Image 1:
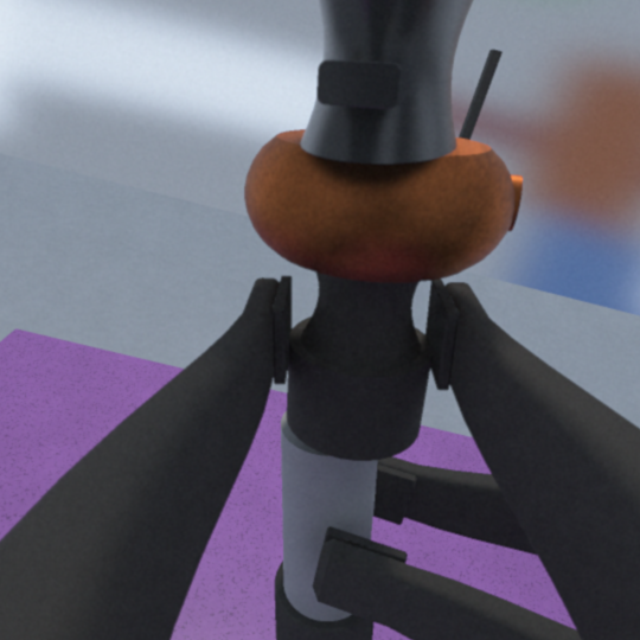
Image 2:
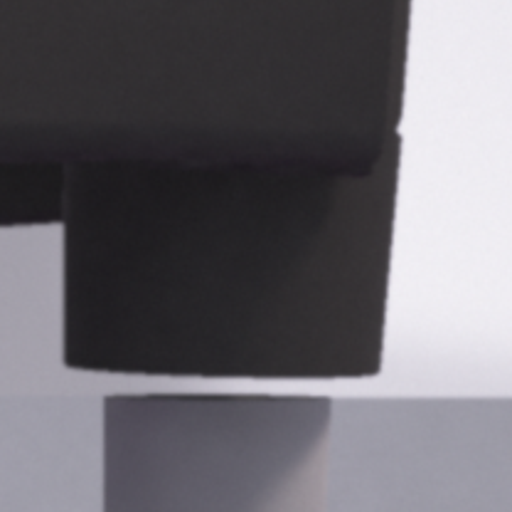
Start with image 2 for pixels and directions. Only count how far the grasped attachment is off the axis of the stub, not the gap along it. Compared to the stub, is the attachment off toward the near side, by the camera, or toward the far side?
Toward the near side, 5 mm.

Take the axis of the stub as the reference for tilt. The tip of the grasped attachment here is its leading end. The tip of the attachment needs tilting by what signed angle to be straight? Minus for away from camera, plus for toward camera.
+2°
